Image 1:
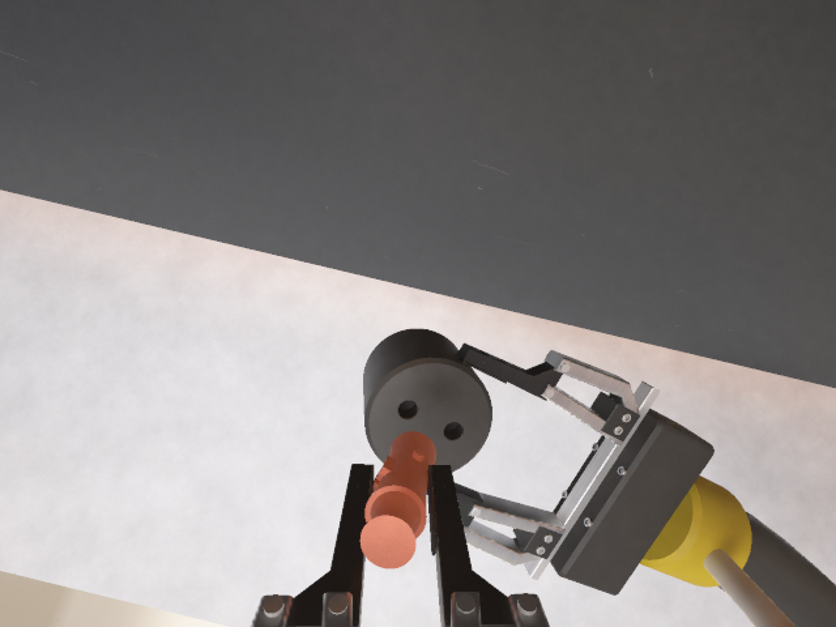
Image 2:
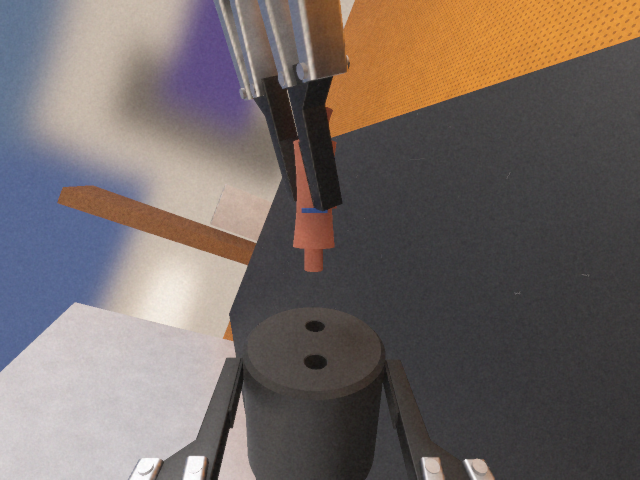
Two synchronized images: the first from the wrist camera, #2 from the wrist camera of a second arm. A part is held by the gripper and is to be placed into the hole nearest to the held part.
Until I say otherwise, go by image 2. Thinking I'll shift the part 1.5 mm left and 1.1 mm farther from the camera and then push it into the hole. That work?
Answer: No. That move goes the wrong way. Tilt the part's tail end 15 degrees closer to the camera, pivoting on its tip. Shift the part 1.5 mm right and 1.1 mm farther from the camera. Then slide it straight in.
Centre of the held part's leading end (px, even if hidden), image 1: (416, 443)
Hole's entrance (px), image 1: (408, 410)
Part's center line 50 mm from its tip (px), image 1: (397, 507)
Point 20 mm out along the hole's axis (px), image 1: (413, 429)
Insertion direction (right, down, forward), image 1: [-0.13, -0.21, 0.97]
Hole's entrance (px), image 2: (315, 325)
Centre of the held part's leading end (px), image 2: (313, 270)
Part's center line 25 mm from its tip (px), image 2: (314, 212)
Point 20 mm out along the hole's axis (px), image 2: (316, 287)
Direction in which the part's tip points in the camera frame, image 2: [-0.01, 1.00, 0.09]
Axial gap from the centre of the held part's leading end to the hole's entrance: 28.8 mm
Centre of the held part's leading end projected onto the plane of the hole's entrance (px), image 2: (311, 326)
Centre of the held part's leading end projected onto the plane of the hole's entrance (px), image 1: (408, 413)
